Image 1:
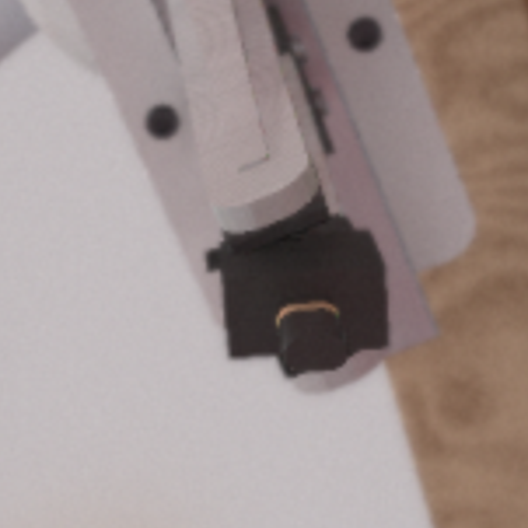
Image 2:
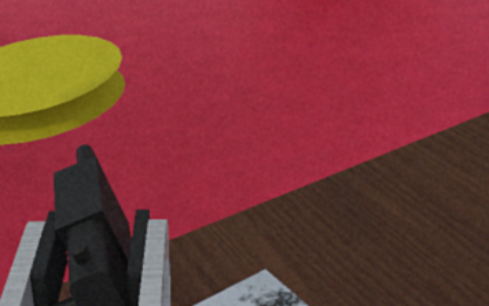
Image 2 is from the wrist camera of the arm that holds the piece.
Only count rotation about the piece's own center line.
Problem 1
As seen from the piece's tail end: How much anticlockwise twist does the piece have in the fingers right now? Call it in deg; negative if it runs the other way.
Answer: 18.8
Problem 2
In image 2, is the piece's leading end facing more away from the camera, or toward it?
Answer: Away
